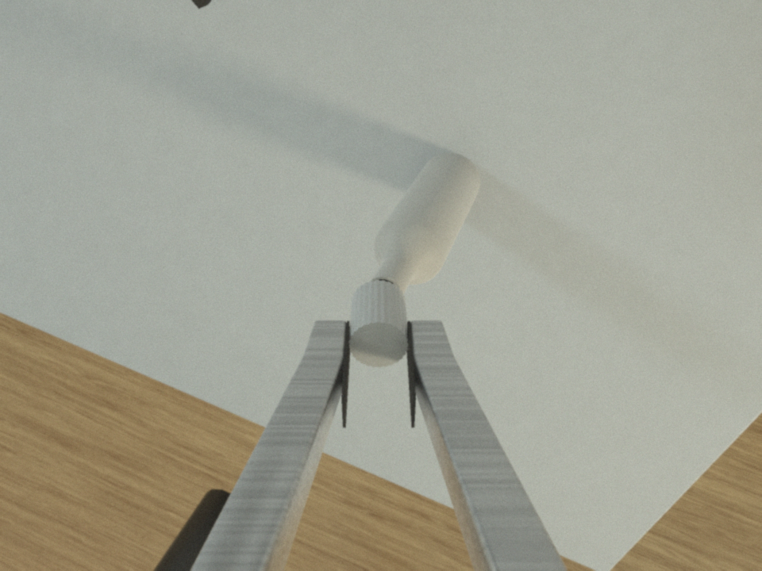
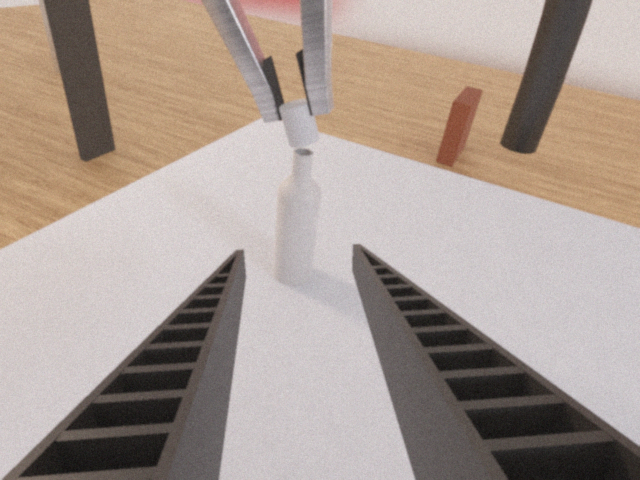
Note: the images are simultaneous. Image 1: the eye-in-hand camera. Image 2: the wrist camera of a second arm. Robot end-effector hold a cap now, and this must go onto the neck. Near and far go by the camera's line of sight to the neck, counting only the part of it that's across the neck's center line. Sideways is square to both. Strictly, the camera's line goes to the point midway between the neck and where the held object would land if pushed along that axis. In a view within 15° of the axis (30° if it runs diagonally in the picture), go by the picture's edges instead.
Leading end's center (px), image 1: (378, 302)
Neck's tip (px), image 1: (385, 291)
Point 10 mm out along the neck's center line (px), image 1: (374, 308)
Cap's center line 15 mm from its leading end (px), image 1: (378, 332)
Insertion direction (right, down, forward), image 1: [0.34, -0.55, 0.77]
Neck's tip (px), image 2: (303, 151)
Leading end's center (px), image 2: (304, 141)
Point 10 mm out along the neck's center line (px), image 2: (304, 135)
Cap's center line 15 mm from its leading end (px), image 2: (297, 115)
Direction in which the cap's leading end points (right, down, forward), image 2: [0.23, 0.83, 0.50]
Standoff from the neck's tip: 6.2 mm
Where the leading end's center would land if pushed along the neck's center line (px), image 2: (303, 151)
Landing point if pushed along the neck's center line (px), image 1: (384, 291)
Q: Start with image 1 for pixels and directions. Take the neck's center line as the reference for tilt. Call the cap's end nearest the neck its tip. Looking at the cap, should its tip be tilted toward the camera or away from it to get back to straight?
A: toward
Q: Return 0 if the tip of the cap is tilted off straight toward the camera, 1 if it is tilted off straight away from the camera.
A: 1
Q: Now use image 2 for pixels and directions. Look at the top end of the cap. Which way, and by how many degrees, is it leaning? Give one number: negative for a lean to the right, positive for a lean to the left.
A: +19°
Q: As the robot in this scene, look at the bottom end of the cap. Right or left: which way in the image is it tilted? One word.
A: right
